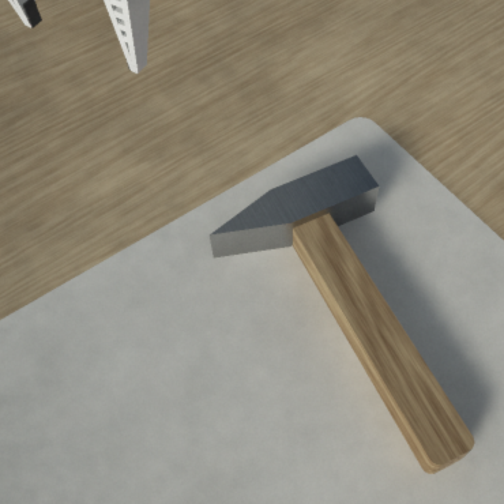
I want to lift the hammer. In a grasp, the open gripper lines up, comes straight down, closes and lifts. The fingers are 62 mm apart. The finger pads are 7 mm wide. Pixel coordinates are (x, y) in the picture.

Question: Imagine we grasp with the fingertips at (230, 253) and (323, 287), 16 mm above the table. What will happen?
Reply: A finger hits the hammer on the way in.
